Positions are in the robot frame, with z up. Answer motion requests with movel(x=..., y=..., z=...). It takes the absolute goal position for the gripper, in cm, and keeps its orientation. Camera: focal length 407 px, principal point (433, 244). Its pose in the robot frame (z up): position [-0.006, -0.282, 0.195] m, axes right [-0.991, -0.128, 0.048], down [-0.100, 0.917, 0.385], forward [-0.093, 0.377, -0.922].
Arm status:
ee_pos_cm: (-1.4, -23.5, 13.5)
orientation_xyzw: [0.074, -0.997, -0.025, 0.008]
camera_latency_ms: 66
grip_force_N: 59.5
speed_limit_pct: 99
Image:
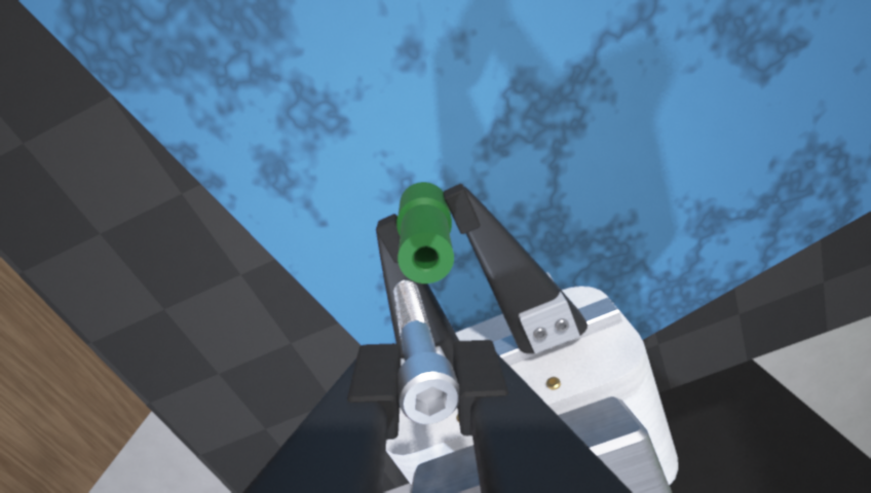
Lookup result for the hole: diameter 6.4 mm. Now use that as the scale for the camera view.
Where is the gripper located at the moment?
(-1.4, -23.5, 13.5)
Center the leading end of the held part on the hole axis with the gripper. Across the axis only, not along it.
movel(x=-1.8, y=-23.9, z=13.5)
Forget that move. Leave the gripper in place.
movel(x=-1.4, y=-23.5, z=13.5)
